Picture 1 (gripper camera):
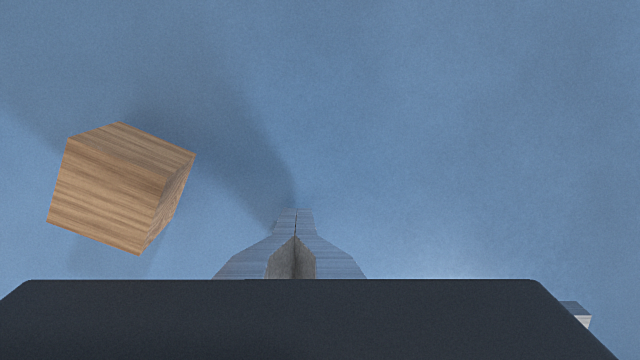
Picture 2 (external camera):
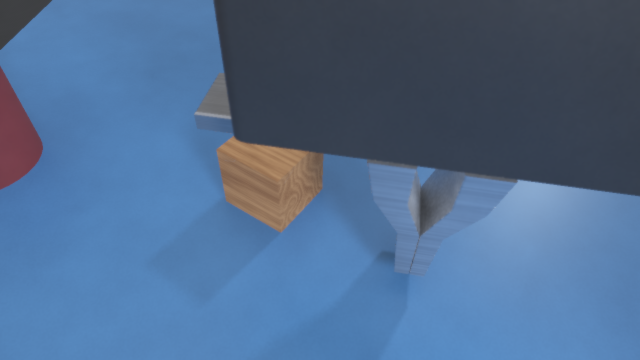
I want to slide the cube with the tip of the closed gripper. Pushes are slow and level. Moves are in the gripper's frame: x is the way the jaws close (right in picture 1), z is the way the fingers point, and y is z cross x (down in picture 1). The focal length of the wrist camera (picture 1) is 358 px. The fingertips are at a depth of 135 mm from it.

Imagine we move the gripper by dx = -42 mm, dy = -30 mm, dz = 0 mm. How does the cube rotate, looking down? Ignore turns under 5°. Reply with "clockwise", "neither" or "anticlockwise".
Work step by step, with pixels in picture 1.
The push goes from (297, 235) to (176, 158).
In picture 1, it goes mostly left.
The center of mass is at (128, 184). Projected to the push's height, it's at (138, 178).
The push's line passes above the center of mass.
Pushing left, above the center of mass, turns it counterclockwise.
Answer: anticlockwise

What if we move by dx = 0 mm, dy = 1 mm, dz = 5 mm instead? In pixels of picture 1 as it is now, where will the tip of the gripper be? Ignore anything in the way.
(297, 230)

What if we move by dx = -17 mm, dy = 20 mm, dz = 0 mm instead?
(252, 280)
